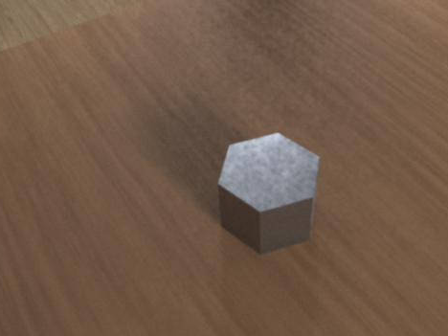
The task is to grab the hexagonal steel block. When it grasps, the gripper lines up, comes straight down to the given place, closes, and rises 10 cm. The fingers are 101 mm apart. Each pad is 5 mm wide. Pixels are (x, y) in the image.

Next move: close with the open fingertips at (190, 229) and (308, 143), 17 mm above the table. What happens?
It's held firmly, and lifts cleanly.
